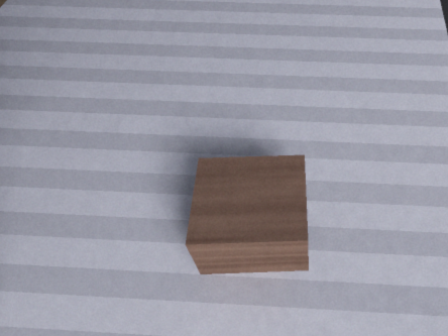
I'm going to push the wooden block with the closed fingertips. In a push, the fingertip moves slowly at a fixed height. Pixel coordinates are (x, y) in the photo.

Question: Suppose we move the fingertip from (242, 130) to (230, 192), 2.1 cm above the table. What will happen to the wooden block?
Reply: It slides, and turns counterclockwise by about 30° (seen from above).
